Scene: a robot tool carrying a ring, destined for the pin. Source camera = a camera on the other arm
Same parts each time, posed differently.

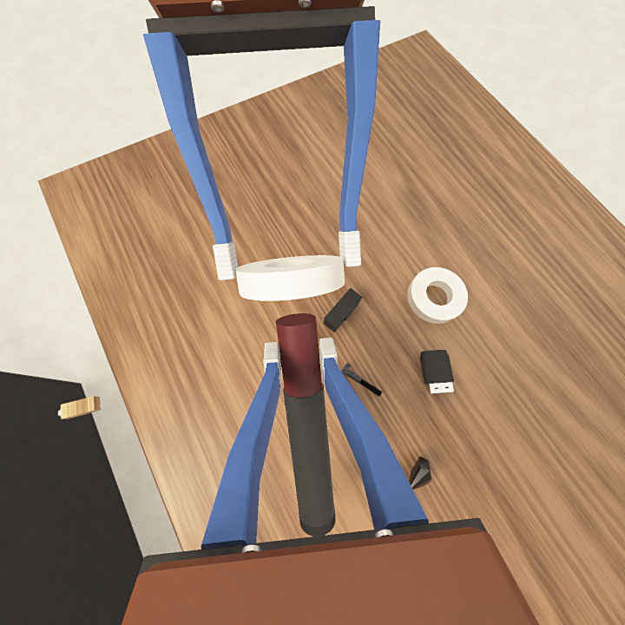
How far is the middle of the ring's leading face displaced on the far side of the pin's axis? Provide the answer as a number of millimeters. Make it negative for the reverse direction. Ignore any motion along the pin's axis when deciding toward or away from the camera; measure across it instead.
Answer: 0.0
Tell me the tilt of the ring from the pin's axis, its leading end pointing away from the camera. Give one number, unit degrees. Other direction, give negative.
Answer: 0
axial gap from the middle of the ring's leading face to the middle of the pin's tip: 18.4 mm

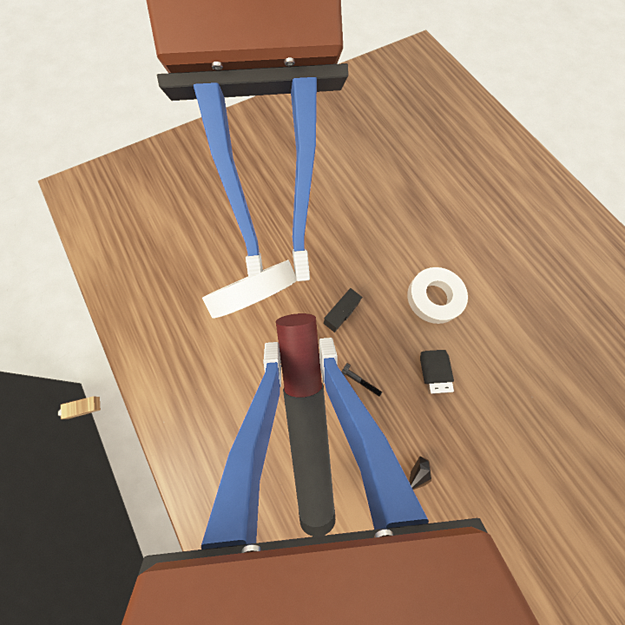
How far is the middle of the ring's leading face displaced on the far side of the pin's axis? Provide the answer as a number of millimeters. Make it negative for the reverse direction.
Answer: +24.8
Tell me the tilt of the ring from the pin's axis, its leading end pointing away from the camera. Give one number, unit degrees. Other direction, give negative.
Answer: -6
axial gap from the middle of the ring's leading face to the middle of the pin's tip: 9.4 mm

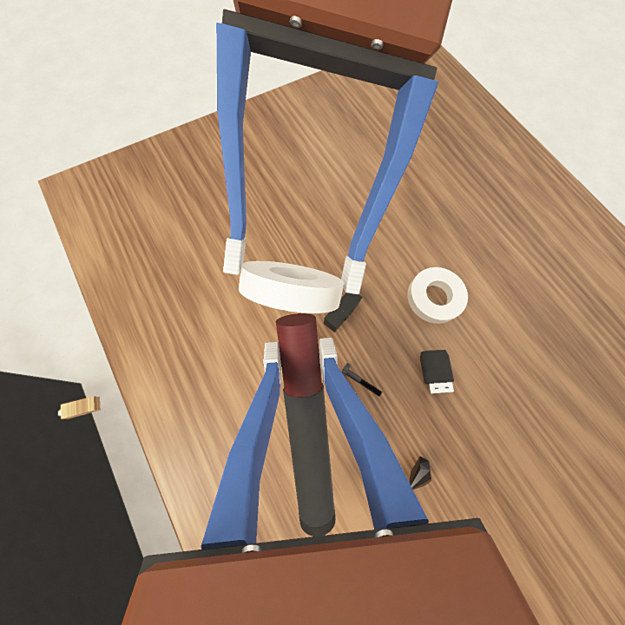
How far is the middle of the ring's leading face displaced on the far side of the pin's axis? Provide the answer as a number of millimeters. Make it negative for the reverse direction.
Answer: +5.0
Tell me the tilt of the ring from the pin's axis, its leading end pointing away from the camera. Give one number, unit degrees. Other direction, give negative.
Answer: +2
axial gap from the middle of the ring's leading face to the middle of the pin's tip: 12.6 mm

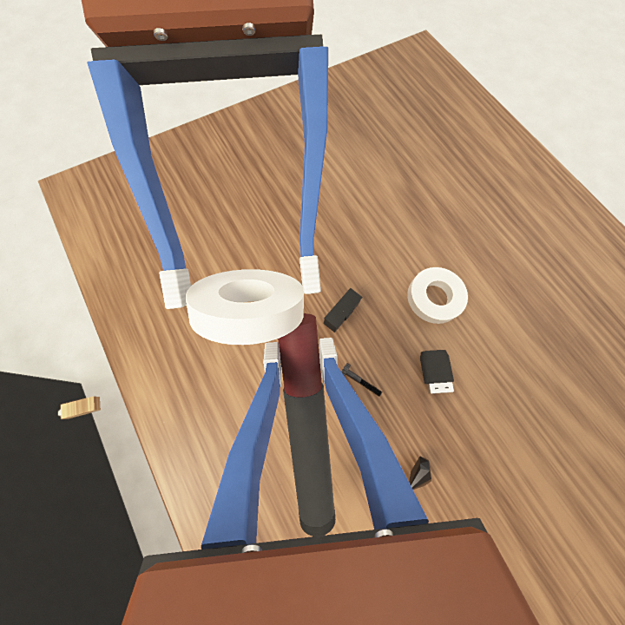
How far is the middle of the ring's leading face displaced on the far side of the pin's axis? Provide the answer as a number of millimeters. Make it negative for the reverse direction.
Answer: -9.8
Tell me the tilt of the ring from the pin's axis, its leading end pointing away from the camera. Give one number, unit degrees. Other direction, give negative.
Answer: +13
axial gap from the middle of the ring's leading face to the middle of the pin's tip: 9.5 mm

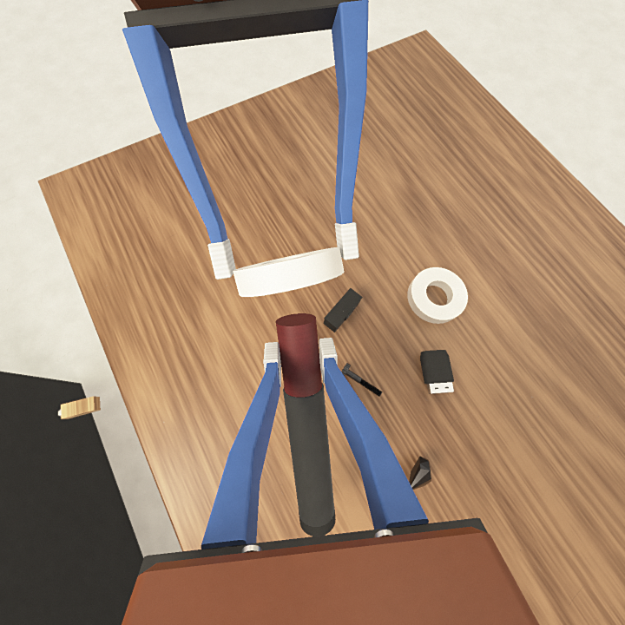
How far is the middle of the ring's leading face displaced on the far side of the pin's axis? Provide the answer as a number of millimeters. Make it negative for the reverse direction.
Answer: -1.9
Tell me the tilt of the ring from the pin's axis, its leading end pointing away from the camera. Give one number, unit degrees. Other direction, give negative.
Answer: -4
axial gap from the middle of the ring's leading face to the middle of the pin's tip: 21.1 mm

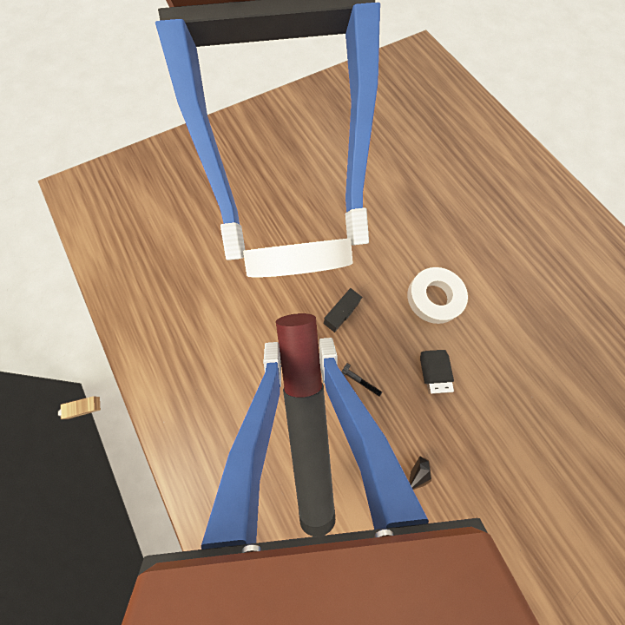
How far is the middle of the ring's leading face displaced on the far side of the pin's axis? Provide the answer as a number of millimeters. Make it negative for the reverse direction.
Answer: +0.9
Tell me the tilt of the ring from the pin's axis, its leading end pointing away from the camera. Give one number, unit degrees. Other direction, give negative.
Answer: -4
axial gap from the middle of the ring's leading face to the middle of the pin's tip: 27.6 mm
